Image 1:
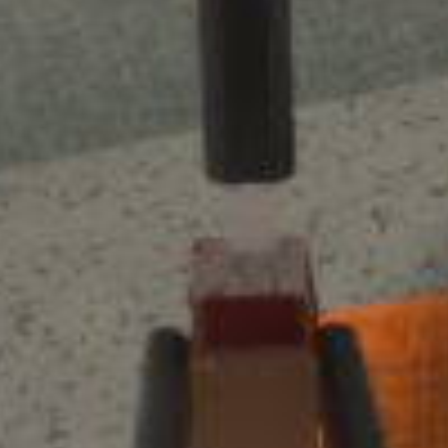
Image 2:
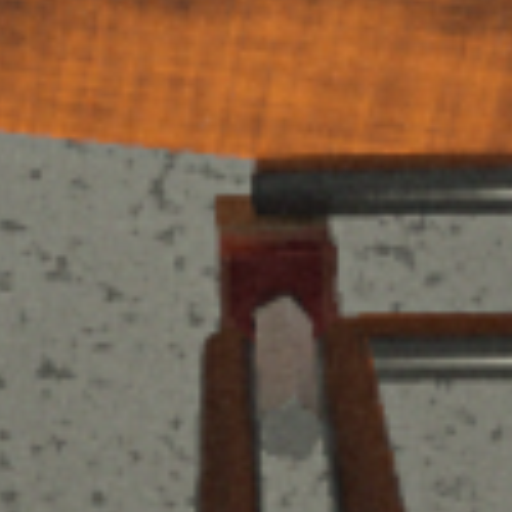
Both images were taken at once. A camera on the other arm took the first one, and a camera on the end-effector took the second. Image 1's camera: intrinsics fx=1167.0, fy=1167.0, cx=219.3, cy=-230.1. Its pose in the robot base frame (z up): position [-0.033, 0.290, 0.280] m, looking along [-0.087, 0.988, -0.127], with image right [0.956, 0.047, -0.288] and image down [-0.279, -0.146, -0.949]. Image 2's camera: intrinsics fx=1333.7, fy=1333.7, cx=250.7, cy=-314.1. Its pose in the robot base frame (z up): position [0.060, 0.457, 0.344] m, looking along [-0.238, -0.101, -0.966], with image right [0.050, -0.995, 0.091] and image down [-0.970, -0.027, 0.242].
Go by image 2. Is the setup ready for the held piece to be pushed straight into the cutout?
No. Roll the held piece 25° clockwise, as seen from its rear end. Then guide it straight in.
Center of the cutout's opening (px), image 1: x=250, y=264
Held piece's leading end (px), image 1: x=251, y=242
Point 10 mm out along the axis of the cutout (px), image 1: x=248, y=191
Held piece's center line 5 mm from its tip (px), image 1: x=250, y=205
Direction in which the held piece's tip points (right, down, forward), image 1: [0.04, 1.00, 0.06]
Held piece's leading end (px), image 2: x=281, y=324
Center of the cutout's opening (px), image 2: x=279, y=315
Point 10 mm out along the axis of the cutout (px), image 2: x=284, y=352
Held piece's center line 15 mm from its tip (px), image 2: x=286, y=385
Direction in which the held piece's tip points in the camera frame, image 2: [-0.02, 0.01, 1.00]
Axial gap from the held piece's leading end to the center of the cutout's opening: 3.0 mm
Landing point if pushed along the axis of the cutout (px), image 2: x=279, y=314
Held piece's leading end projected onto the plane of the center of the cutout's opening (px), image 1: x=251, y=264
